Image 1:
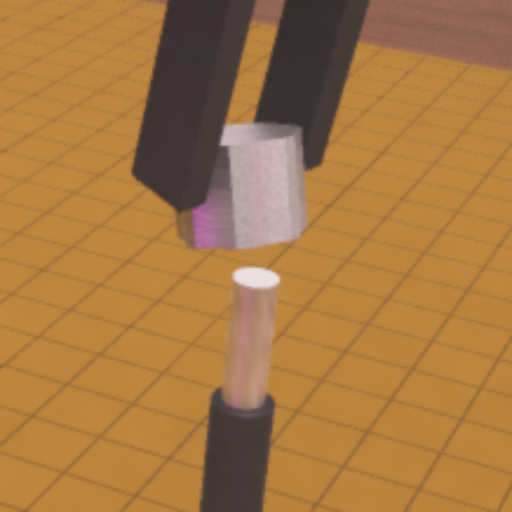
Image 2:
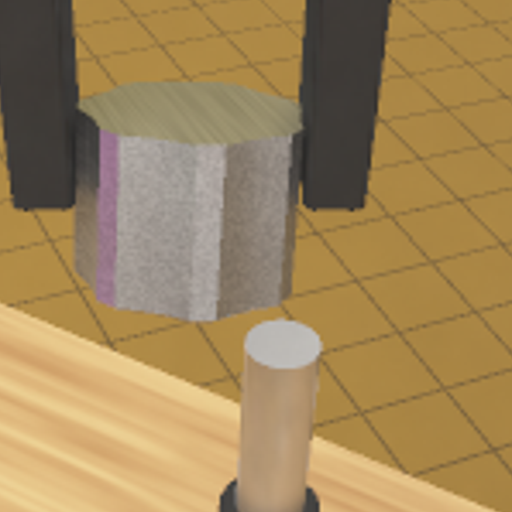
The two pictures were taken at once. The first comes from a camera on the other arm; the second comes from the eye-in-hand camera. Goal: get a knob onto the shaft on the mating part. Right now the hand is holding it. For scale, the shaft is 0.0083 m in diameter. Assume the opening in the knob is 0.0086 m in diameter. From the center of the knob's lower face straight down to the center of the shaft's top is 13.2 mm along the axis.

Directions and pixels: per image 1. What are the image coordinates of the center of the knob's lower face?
(242, 235)
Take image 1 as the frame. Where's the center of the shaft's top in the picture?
(256, 277)
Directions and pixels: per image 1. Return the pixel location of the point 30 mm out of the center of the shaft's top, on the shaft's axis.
(273, 120)
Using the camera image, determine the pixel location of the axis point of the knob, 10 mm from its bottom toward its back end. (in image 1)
(238, 177)
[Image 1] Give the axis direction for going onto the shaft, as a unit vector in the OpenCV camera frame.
[-0.05, 0.89, 0.46]
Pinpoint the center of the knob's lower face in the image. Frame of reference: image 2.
(185, 276)
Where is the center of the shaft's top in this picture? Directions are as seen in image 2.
(283, 343)
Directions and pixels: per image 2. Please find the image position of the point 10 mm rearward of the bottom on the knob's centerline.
(190, 182)
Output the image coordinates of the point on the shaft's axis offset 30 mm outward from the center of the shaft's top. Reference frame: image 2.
(301, 107)
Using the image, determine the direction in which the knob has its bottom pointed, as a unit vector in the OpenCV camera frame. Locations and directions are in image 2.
[-0.04, 0.90, 0.43]
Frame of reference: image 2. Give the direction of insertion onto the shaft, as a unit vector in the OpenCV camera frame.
[-0.02, 0.76, 0.65]
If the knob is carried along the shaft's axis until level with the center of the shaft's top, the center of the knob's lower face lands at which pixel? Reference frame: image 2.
(183, 376)
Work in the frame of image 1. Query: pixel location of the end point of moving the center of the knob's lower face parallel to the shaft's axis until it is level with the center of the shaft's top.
(235, 304)
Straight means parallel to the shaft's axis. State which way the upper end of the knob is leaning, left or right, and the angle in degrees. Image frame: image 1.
Left, 10 degrees
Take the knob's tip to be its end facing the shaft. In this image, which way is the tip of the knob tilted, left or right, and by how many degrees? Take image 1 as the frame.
Right, 10 degrees
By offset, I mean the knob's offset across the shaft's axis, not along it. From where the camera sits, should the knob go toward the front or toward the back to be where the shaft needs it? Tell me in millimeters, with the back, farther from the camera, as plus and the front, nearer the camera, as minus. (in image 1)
+11.7 mm
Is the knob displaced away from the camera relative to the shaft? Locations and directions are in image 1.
No
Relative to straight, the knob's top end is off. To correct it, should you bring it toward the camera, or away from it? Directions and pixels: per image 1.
toward
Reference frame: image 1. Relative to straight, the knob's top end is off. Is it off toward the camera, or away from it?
away
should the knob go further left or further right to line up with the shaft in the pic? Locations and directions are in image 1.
further right
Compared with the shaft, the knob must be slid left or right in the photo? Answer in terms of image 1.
Right
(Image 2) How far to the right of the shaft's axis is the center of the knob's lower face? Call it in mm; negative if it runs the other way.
-10.5
